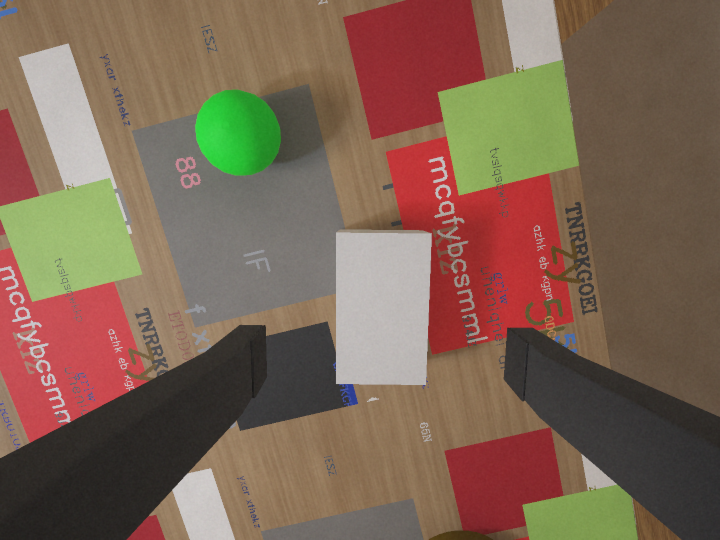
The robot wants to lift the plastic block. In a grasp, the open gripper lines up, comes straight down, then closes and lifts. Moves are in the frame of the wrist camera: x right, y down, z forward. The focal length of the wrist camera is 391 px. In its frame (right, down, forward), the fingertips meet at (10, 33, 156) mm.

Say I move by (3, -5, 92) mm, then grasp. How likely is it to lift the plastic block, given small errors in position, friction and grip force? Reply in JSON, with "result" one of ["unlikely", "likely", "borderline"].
{"result": "borderline"}
